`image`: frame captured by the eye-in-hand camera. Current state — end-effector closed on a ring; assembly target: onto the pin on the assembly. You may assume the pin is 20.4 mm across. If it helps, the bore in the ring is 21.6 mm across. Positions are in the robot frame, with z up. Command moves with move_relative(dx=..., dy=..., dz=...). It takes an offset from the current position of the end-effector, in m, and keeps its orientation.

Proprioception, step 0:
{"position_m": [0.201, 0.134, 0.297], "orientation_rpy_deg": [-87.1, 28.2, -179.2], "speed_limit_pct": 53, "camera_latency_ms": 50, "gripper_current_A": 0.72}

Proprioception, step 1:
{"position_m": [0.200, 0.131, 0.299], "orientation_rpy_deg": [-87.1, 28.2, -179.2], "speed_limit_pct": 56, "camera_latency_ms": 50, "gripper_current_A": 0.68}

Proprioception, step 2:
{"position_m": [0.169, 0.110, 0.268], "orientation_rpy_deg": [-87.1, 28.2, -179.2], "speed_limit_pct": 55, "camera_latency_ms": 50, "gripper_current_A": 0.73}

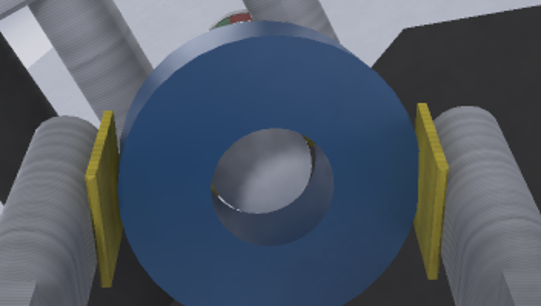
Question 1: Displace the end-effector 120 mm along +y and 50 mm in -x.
move_relative(dx=-0.050, dy=0.120, dz=0.000)
